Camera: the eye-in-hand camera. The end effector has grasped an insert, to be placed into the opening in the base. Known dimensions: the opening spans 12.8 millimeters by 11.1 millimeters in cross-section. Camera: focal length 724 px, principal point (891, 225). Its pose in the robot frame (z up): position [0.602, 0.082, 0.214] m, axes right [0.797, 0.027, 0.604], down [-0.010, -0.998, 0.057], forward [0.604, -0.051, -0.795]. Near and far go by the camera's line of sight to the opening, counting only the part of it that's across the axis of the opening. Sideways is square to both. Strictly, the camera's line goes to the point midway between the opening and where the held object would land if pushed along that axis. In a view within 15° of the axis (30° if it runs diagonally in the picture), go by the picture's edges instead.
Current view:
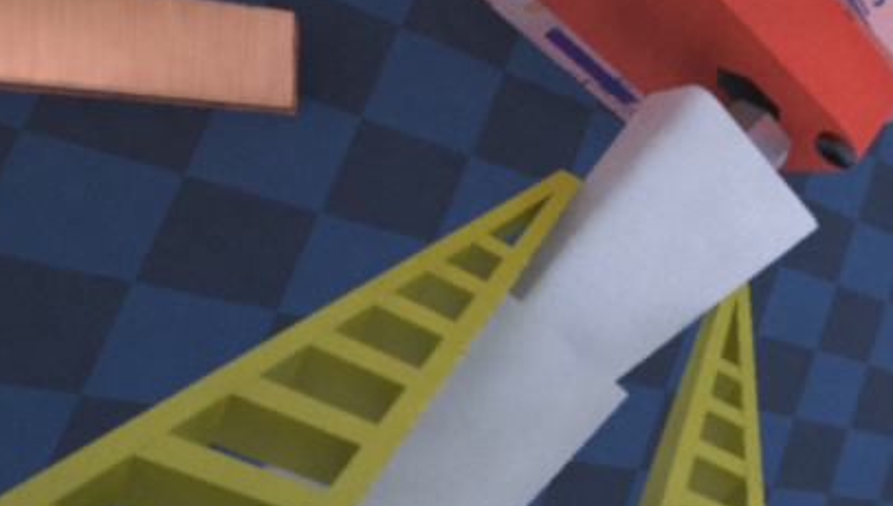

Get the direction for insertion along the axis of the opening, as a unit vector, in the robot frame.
[0.62, 0.79, 0.00]

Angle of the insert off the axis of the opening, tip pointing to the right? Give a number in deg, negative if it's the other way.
7

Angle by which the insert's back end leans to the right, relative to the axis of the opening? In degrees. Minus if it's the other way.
-7

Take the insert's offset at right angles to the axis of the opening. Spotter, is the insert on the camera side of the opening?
No

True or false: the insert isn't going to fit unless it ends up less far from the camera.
True

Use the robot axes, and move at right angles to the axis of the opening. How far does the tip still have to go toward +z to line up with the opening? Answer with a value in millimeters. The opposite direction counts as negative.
0.1

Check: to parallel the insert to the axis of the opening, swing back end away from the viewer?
Yes

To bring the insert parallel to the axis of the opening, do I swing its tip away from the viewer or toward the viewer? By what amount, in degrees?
Toward, 2°

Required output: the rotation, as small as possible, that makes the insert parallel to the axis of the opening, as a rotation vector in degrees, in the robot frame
[0, 0, 7]
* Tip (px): (764, 128)
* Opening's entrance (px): (747, 97)
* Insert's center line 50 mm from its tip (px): (511, 381)
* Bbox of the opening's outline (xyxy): [717, 68, 779, 124]
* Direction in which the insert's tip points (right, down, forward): [0.59, -0.71, 0.39]
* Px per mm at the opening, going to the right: 6.7
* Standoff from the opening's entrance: 1.8 mm
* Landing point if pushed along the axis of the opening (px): (771, 120)
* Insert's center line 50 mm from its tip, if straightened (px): (550, 407)
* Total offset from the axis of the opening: 5.2 mm
